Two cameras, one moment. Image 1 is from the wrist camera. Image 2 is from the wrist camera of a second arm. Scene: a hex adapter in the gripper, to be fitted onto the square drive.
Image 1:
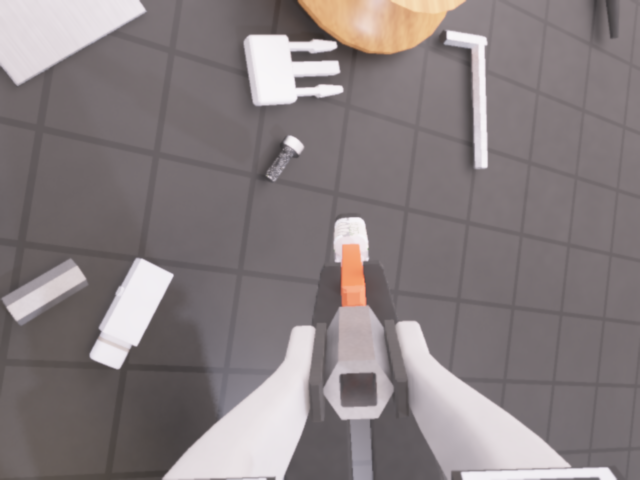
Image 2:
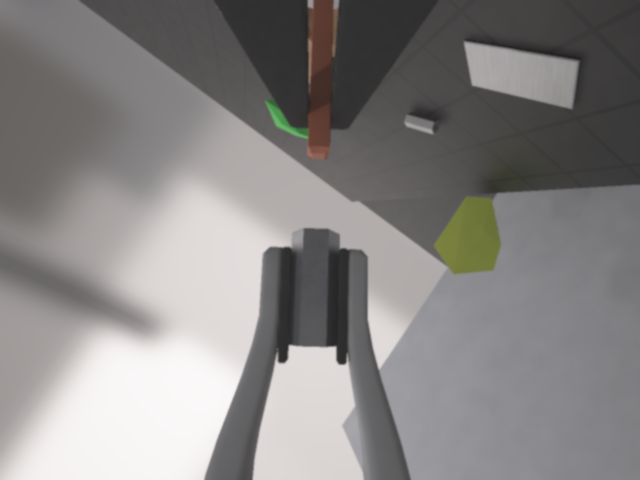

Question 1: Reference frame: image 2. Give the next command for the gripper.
It's lined up and straight, so push it straight on.
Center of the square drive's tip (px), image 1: (353, 298)
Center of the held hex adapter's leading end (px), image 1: (355, 329)
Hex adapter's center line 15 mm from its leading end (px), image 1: (356, 356)
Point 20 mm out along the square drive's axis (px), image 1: (354, 325)
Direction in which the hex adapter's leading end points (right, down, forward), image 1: [0.04, -0.23, 0.97]
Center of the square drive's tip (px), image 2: (318, 156)
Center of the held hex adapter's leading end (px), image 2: (316, 233)
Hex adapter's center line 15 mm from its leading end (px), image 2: (314, 287)
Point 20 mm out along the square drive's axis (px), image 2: (316, 223)
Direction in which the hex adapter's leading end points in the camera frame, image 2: [0.03, -0.98, 0.20]
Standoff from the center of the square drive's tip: 22.7 mm
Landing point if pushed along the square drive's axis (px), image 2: (318, 156)
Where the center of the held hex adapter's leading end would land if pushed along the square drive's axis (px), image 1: (353, 298)
